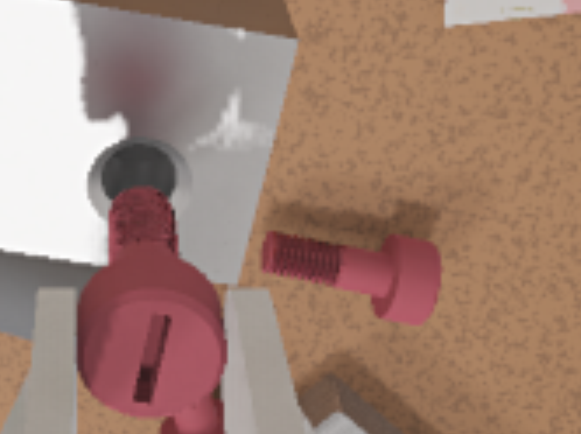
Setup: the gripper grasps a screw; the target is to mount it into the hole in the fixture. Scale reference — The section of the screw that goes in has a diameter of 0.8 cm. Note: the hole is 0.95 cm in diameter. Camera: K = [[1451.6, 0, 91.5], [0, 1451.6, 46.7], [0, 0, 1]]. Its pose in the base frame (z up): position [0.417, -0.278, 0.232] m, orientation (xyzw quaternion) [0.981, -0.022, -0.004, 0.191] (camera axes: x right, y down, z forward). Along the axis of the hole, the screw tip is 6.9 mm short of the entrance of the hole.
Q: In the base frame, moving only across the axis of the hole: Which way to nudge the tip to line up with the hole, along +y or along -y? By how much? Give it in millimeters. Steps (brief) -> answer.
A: Move right ≈ 0.0 mm, along [1.00, 0.02, 0.00]
Move to the far side ≈ -0.3 mm, along [0.02, -1.00, 0.00]
y: 0.0 × 0.02 + -0.3 × -1.0 = 0.3 mm
So: +y, 0.3 mm

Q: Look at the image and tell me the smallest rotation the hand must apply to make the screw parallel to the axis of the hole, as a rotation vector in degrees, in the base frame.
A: [0, 0, 0]

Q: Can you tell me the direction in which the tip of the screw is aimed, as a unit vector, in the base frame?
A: [0.00, 0.00, -1.00]

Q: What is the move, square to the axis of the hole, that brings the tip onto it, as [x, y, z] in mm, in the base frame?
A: [0.0, 0.3, 0.0]

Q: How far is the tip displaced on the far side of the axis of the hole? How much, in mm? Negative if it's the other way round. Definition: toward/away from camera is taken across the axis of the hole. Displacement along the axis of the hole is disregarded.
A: 0.3
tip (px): (141, 214)
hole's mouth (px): (139, 185)
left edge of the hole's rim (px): (101, 187)
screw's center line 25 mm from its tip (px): (149, 332)
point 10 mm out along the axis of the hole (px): (142, 225)
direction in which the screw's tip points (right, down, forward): [0.00, -0.37, 0.93]
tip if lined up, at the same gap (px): (141, 212)
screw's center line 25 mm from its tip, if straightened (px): (149, 332)
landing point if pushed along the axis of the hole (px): (139, 187)
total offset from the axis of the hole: 0.3 mm
